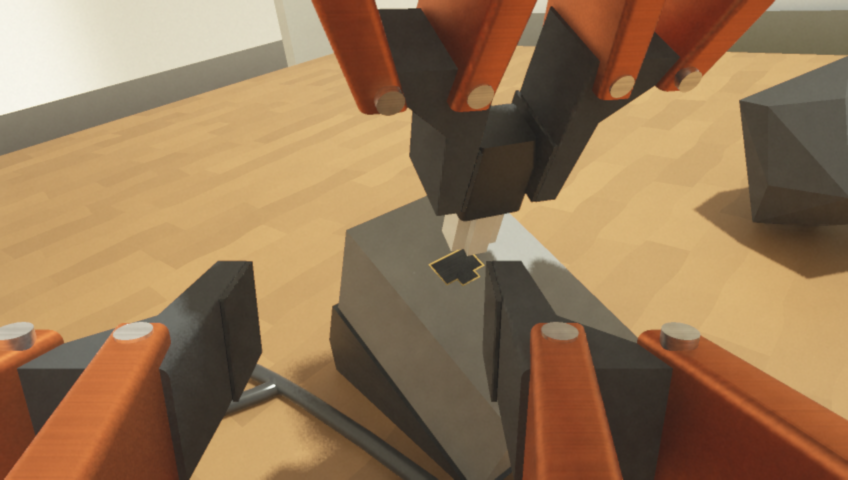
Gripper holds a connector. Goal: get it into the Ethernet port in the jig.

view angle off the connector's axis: 40°
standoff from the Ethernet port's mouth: 8.1 mm
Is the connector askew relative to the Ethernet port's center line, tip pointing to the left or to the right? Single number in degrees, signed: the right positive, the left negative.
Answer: 3
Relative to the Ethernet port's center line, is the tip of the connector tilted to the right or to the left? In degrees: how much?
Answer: 3° right
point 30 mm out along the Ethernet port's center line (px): (485, 178)
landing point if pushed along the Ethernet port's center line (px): (461, 257)
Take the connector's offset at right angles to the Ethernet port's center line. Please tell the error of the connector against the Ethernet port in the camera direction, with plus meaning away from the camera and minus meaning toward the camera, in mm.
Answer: +2.8 mm
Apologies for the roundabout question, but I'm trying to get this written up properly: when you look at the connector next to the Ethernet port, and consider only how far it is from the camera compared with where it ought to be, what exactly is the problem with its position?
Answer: It's too far from the camera
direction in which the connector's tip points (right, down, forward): [-0.11, 0.62, 0.77]
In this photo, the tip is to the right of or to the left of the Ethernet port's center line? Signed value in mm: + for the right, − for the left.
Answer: 0.6
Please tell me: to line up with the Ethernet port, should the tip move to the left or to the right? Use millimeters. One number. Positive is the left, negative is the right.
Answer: 0.6
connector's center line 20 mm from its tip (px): (483, 179)
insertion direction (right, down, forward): [-0.16, 0.65, 0.74]
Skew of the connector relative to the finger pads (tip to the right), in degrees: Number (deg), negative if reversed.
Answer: 4
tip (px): (468, 237)
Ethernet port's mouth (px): (456, 265)
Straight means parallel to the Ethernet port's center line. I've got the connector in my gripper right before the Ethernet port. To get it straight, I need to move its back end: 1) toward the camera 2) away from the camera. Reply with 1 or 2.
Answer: 2
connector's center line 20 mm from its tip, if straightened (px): (488, 177)
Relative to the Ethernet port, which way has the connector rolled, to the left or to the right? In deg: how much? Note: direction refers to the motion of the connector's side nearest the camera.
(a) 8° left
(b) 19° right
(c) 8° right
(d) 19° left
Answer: d
